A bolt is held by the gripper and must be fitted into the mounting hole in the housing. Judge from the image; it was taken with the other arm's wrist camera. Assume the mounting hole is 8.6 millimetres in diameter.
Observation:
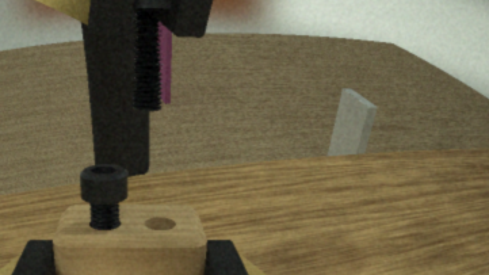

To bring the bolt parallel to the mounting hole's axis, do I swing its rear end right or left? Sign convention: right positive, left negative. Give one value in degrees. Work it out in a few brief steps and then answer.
Tip at (147, 109)
20 mm back along its center line: (147, 34)
If it were straight, that would be at (147, 34)
The difference has a component of 0.0 px left
At about 3.95 px/mm, that's 0.0 / 3.95 = 0.0 mm
Its rear end leans asin(0.0 / 20) = 0° that way
So: 0
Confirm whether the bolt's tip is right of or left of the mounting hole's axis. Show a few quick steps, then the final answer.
Tip at (147, 109), mounting hole at (159, 223)
Gap along the axis ≈ 29.3 mm
Pushed straight in, it lands at (145, 210)
Its miss has a component of 14.5 px left
Scale that way ≈ 3.61 px/mm
Offset = 14.5 / 3.61 = 4.0 mm
So: Left
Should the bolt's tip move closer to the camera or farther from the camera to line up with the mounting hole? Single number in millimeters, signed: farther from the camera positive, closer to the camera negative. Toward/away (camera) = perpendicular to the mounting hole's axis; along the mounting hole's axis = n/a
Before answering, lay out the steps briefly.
Tip at (147, 109), mounting hole at (159, 223)
Gap along the axis ≈ 29.3 mm
Pushed straight in, it lands at (145, 210)
Its miss has a component of 12.7 px farther from the camera
Scale that way ≈ 1.44 px/mm
Offset = 12.7 / 1.44 = 8.8 mm
So: -8.8
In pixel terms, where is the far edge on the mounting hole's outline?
(159, 217)
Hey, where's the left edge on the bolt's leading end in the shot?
(132, 109)
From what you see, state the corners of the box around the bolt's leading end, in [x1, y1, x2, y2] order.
[132, 106, 161, 111]
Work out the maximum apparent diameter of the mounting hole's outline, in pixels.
32 px
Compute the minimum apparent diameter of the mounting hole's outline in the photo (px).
13 px
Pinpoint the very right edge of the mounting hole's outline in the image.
(175, 224)
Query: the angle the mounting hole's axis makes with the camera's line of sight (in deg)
66°
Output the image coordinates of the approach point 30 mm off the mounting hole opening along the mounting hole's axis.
(162, 112)
